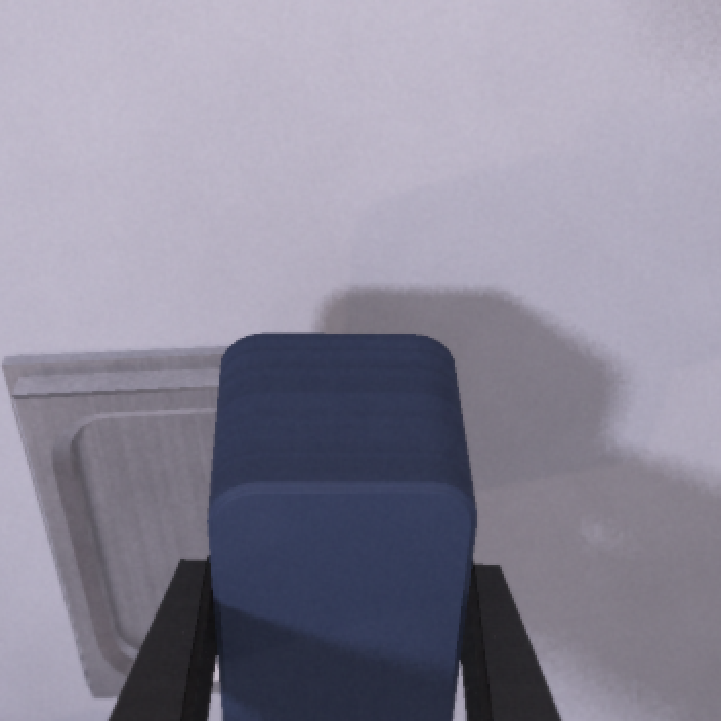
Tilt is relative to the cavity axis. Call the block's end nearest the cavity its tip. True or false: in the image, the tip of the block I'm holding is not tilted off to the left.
False
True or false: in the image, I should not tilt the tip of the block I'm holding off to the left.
True
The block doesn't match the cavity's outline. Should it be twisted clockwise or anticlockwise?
anticlockwise
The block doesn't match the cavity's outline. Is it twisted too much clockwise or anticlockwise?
clockwise
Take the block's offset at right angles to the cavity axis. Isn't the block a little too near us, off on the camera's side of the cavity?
Yes
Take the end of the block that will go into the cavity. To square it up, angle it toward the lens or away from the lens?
Away from the lens
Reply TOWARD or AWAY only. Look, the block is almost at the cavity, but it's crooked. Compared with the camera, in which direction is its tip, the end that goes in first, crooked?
TOWARD
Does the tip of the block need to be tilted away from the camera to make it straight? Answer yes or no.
yes
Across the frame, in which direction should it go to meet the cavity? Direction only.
left
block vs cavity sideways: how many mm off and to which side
18 mm, right
